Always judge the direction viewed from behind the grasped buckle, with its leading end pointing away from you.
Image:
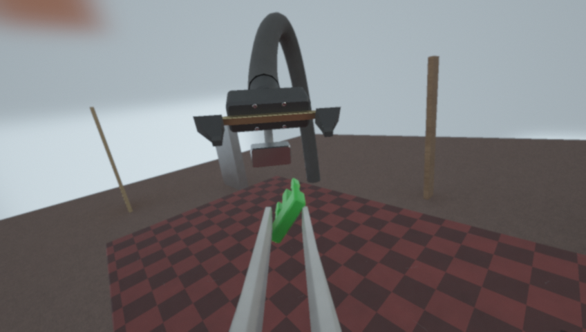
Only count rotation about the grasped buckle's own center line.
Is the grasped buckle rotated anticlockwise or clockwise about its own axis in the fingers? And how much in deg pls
Clockwise, 31°
